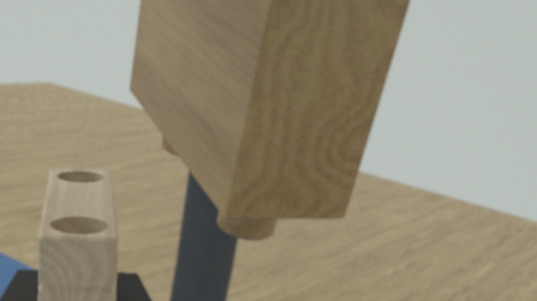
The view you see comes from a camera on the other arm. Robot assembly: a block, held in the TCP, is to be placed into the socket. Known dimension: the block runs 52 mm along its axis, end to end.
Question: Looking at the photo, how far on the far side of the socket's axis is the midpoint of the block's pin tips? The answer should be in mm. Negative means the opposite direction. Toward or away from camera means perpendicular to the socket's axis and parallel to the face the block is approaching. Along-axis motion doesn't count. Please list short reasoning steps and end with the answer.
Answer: Leading end at [211, 185], socket at [79, 198]
Gap along the axis ≈ 5.0 mm
Pushed straight in, it lands at [208, 213]
Its miss has a component of 8.0 px to the near side
Scale that way ≈ 1.57 px/mm
Offset = 8.0 / 1.57 = 5.1 mm
=> -5.1
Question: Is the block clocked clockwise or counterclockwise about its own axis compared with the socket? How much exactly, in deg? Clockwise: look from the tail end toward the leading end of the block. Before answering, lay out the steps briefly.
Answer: Across its leading end, its midline runs from [187, 185] to [234, 185]
Matched to the socket, that would run from [186, 183] to [236, 187]
So it's rolled about 12° counterclockwise
=> Counterclockwise, 12°
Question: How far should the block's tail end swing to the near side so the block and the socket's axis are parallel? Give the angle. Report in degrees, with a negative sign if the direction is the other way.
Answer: -9
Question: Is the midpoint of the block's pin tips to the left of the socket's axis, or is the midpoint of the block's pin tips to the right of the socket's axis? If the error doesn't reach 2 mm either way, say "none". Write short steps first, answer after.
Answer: Leading end at [211, 185], socket at [79, 198]
Gap along the axis ≈ 5.0 mm
Pushed straight in, it lands at [208, 213]
Its miss has a component of 129.5 px right
Scale that way ≈ 5.67 px/mm
Offset = 129.5 / 5.67 = 22.8 mm
=> Right
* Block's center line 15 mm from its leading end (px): [228, 99]
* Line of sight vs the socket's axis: 74°
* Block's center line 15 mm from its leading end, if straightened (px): [220, 95]
